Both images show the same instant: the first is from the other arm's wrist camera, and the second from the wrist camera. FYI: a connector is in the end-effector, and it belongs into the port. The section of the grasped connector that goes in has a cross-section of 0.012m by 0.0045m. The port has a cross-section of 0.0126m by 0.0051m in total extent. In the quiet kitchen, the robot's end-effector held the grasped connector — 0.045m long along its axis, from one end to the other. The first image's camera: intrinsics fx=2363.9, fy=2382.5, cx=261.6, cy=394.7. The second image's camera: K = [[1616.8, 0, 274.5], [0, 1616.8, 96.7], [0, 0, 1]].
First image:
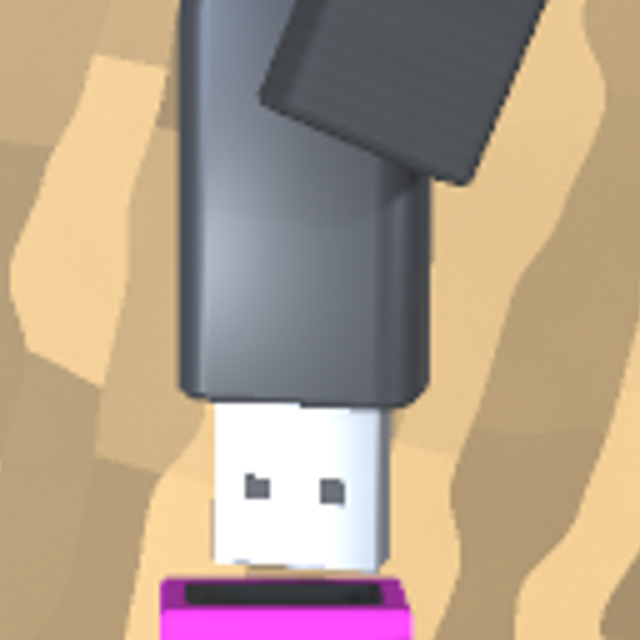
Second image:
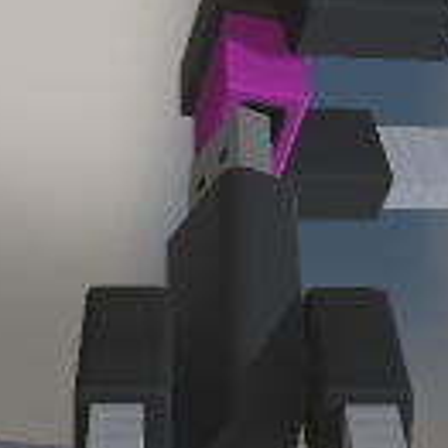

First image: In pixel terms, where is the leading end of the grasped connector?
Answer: (301, 562)
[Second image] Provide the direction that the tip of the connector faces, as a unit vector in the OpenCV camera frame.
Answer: [-0.03, -0.69, 0.73]
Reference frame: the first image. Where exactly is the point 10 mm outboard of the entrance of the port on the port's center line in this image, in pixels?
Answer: (285, 453)
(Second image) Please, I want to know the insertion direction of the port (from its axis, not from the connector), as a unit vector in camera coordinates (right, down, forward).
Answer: [-0.03, -0.69, 0.73]
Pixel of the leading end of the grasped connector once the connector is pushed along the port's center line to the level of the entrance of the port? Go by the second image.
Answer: (228, 132)
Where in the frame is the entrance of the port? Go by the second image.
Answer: (249, 144)
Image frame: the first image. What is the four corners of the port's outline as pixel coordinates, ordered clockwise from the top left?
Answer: (194, 584), (370, 584), (375, 602), (194, 602)
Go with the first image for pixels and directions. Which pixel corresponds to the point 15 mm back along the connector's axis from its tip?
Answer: (303, 353)
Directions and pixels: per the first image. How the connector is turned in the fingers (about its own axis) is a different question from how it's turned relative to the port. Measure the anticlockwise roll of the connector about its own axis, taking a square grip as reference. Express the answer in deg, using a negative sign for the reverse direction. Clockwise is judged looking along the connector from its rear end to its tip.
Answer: -27
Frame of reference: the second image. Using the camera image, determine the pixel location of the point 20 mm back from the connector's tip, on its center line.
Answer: (231, 272)
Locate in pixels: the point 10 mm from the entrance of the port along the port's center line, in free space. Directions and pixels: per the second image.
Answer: (251, 206)
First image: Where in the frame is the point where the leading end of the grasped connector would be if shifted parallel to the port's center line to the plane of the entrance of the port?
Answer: (301, 582)
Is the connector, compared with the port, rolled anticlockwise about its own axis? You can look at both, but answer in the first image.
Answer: no
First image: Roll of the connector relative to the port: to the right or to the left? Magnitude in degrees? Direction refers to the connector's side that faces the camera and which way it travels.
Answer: 15° left
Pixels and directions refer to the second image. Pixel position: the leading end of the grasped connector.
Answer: (228, 141)
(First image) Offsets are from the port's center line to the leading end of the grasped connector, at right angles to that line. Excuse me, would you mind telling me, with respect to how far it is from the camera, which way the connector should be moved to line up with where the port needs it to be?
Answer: Nearer the camera
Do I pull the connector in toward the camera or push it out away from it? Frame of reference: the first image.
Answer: Pull it in toward the camera, 3.0 mm.
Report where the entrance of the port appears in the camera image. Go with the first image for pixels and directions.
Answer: (283, 593)
